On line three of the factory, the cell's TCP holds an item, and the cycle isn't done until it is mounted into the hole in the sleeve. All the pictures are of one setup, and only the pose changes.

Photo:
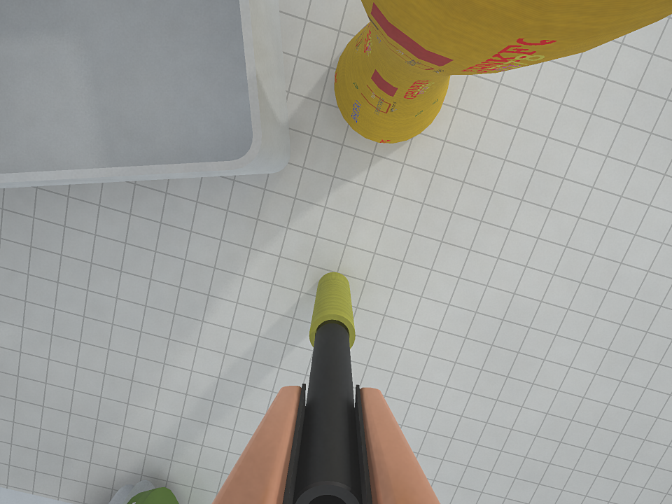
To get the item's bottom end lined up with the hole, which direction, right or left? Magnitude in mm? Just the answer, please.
0.1 mm right
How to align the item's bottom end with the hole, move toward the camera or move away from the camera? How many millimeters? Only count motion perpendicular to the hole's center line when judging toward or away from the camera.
0.0 mm
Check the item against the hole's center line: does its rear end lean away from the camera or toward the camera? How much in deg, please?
0°
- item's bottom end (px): (332, 339)
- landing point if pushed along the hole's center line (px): (332, 335)

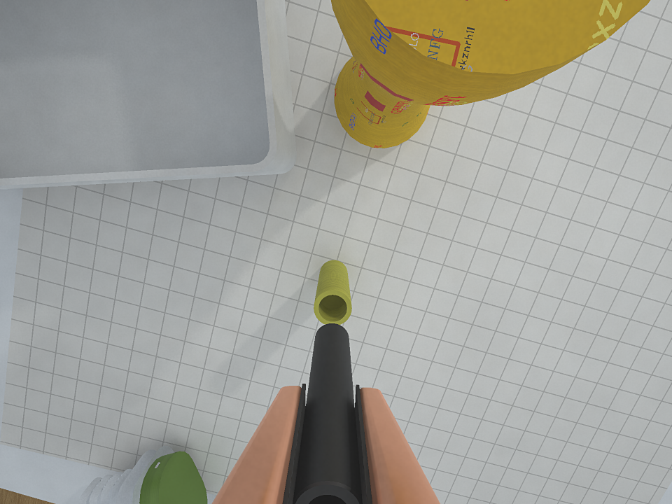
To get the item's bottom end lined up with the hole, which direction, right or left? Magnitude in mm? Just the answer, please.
0.0 mm
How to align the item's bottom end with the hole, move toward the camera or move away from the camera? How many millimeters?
0.0 mm
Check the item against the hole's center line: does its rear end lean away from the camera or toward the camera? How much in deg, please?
0°
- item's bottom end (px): (332, 339)
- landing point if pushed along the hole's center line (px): (332, 308)

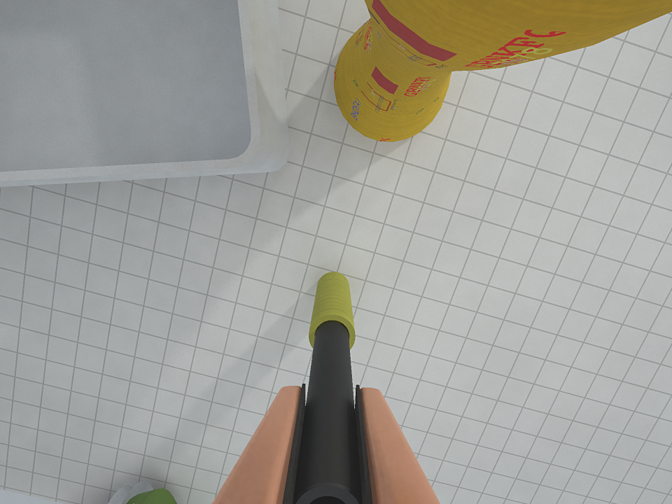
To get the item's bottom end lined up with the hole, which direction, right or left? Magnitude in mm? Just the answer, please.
0.1 mm right
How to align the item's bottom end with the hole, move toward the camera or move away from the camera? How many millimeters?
0.1 mm toward
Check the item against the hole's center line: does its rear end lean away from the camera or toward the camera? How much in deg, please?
0°
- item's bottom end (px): (331, 338)
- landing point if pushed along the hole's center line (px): (331, 336)

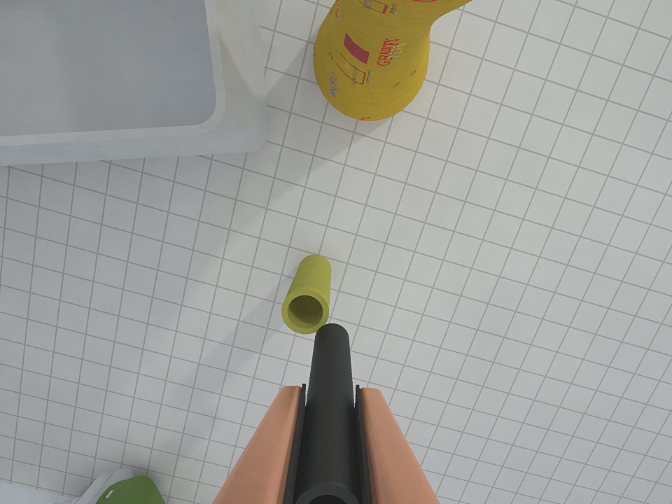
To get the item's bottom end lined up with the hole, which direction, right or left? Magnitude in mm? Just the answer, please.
9.8 mm left
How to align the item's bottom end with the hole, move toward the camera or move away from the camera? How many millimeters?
8.0 mm toward
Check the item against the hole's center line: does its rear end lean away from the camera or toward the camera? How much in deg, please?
0°
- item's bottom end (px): (332, 339)
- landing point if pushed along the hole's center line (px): (332, 337)

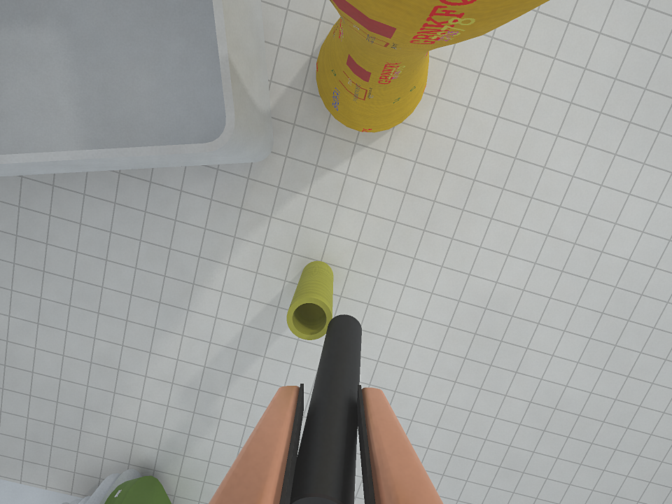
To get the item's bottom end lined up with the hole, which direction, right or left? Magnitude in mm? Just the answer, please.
12.0 mm left
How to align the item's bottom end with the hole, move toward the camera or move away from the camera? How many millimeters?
0.8 mm toward
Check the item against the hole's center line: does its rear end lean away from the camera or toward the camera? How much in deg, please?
6° away
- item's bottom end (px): (344, 329)
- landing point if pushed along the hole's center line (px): (344, 323)

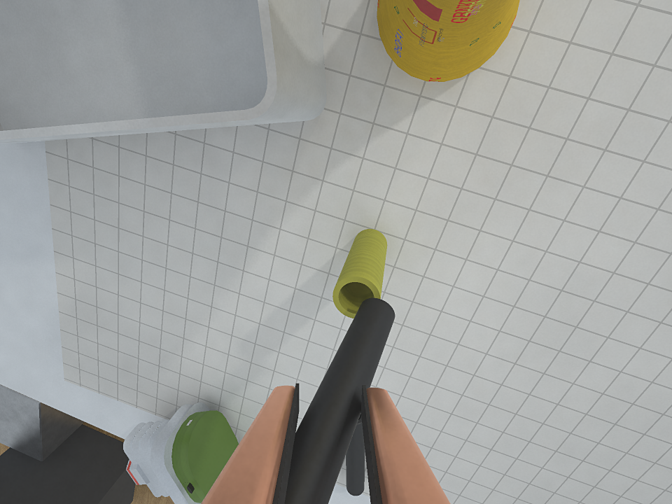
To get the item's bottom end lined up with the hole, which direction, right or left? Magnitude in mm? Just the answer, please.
7.4 mm left
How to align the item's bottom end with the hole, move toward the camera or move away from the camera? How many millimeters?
1.4 mm toward
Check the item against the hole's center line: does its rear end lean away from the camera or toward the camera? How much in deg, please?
11° away
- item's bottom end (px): (377, 312)
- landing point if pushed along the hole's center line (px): (378, 306)

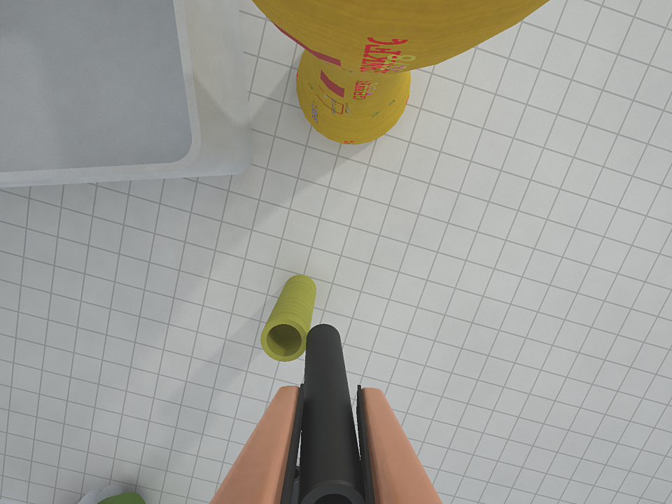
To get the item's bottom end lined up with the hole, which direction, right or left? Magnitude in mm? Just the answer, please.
12.8 mm left
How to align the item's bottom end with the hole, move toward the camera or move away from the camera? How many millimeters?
3.1 mm away
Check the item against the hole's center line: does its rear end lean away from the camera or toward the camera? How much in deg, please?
1° toward
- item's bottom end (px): (323, 339)
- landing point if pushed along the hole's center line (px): (323, 339)

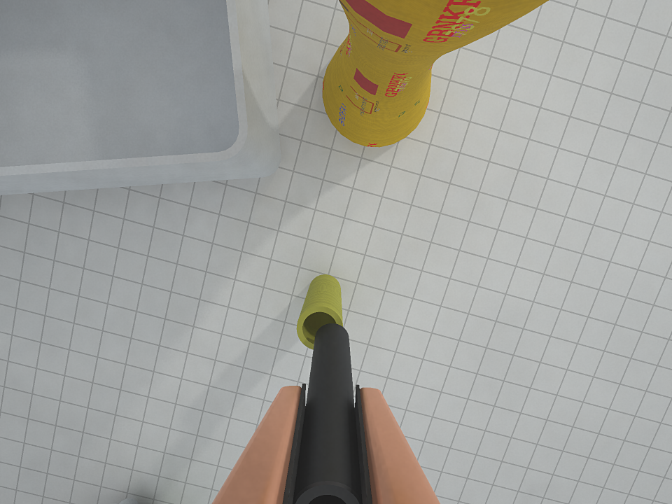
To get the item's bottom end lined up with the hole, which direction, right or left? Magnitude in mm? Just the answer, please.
4.3 mm left
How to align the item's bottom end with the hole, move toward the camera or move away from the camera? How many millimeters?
2.4 mm toward
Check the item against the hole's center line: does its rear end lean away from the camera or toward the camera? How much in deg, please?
4° away
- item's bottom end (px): (332, 339)
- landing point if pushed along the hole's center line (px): (332, 336)
